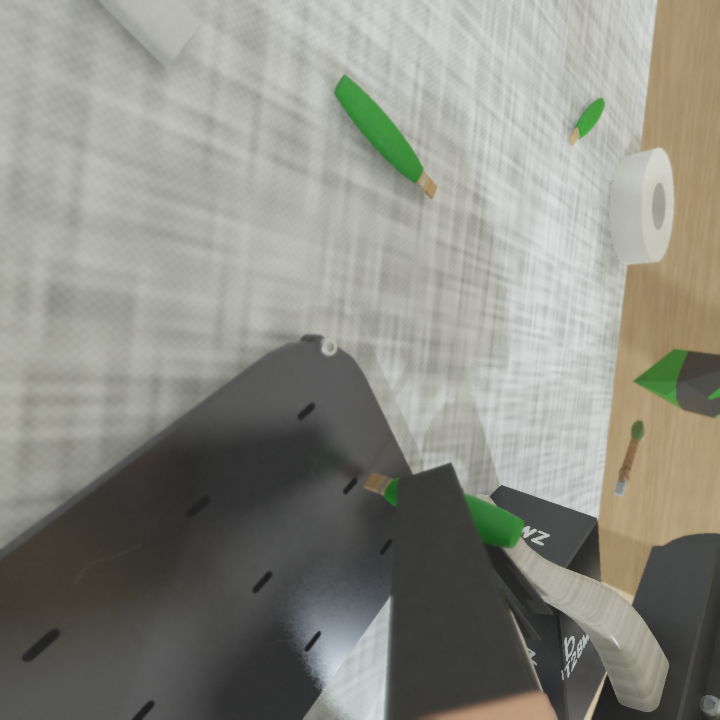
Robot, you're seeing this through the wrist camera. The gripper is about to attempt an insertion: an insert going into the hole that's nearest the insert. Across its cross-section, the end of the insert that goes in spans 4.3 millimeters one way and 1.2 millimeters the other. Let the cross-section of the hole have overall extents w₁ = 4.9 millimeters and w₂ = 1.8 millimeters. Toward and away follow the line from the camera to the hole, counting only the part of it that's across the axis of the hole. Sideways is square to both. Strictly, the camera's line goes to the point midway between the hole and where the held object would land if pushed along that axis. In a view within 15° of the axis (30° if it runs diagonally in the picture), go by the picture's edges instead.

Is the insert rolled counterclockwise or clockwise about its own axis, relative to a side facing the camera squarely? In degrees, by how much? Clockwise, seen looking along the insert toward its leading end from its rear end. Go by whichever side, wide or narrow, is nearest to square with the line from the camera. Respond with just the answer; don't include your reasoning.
Clockwise, 27.8°
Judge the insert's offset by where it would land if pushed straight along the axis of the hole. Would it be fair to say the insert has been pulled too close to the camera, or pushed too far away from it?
pushed
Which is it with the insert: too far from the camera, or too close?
Too far from the camera, 3.1 mm.
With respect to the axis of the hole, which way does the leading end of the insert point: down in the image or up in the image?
Down
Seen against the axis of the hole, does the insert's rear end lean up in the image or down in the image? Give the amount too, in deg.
Up, 3.2°
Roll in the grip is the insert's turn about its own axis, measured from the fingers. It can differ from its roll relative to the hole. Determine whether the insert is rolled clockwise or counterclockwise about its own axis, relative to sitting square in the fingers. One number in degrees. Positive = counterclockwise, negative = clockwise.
2.2
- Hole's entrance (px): (350, 485)
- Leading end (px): (369, 480)
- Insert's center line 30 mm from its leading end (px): (481, 521)
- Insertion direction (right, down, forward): [-0.65, -0.08, 0.76]
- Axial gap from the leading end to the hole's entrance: 1.8 mm
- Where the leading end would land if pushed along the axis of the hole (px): (364, 477)
